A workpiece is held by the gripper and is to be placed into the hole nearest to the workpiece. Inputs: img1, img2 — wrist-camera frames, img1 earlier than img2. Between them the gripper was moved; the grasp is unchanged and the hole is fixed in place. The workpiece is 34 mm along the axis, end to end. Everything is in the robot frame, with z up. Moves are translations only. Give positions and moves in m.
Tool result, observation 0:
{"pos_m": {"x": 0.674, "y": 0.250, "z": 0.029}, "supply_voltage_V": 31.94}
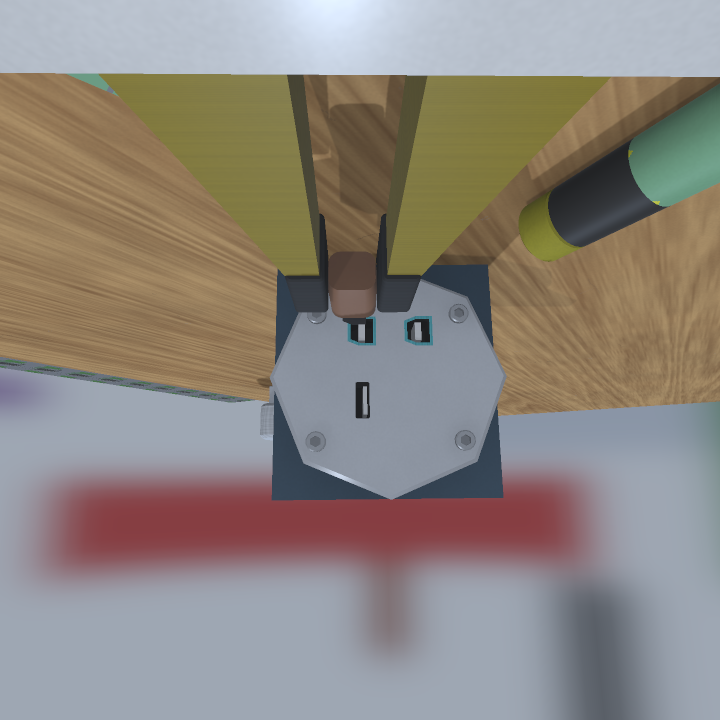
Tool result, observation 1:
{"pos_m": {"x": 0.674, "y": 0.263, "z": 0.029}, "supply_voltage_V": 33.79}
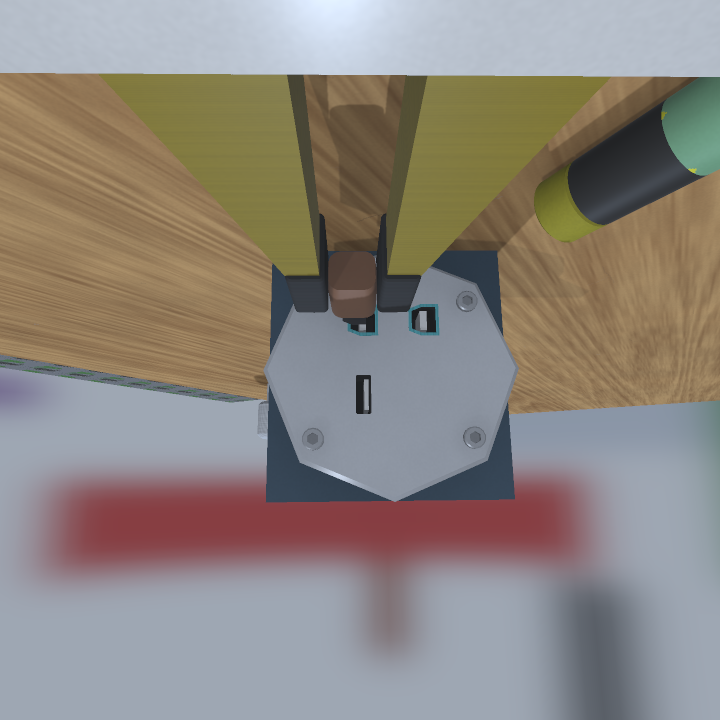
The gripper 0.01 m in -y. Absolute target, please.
{"x": 0.674, "y": 0.253, "z": 0.029}
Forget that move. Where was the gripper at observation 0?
{"x": 0.674, "y": 0.250, "z": 0.029}
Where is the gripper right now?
{"x": 0.674, "y": 0.263, "z": 0.029}
